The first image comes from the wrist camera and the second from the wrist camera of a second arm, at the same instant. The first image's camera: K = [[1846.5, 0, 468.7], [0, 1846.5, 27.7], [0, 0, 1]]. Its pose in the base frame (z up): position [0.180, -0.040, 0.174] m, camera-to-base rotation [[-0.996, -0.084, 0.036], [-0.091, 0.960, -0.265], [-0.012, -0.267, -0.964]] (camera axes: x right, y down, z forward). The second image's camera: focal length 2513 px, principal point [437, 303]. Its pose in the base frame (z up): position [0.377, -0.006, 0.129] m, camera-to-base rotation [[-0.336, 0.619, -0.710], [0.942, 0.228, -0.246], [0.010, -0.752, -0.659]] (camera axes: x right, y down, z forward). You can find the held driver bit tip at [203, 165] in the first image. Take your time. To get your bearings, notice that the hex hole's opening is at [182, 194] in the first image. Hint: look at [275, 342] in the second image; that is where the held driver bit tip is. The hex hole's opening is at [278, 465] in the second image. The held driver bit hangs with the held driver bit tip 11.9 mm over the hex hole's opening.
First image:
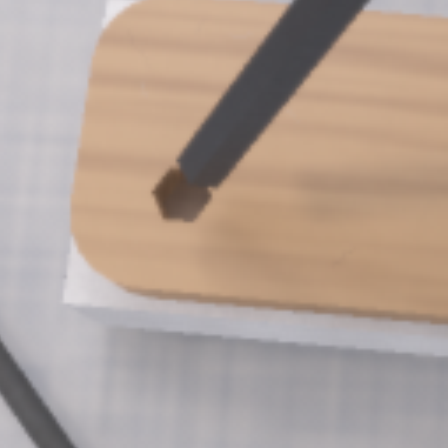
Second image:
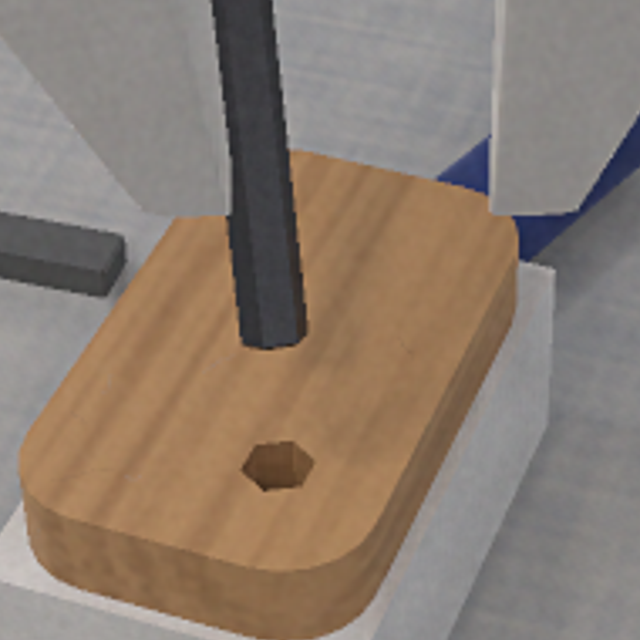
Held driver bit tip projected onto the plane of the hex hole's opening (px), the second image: [279, 433]
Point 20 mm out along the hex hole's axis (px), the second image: [271, 309]
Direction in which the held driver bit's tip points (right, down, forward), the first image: [-0.41, 0.44, 0.80]
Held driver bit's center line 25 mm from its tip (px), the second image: [245, 80]
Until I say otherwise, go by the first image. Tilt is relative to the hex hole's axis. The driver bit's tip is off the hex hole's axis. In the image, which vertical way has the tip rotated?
Down
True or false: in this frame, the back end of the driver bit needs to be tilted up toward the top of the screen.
False
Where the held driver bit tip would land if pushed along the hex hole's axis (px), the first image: [218, 184]
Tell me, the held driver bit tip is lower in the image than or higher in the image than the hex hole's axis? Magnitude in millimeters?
Higher, 1.2 mm
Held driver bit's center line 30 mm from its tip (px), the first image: [292, 49]
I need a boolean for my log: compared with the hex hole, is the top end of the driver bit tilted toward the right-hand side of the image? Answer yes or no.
yes
